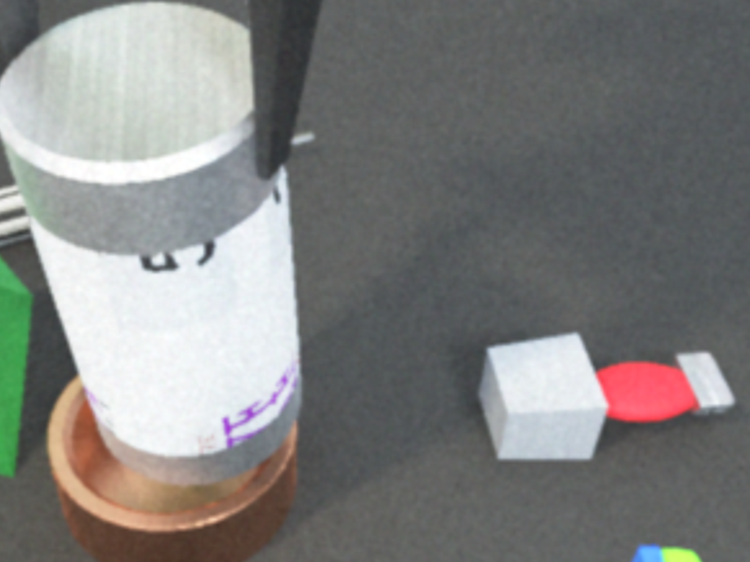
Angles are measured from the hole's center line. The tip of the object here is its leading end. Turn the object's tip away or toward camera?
toward

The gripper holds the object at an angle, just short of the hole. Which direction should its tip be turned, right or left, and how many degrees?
Left, 3 degrees

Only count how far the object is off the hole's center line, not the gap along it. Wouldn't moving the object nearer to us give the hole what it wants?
No

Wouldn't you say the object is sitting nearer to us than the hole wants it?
Yes

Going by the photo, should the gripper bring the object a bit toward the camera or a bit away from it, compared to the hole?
A bit away from the camera, 1.4 mm.

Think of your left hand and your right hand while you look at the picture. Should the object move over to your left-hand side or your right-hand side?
It should move over to the left-hand side.

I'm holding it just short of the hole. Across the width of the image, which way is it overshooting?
To the right.
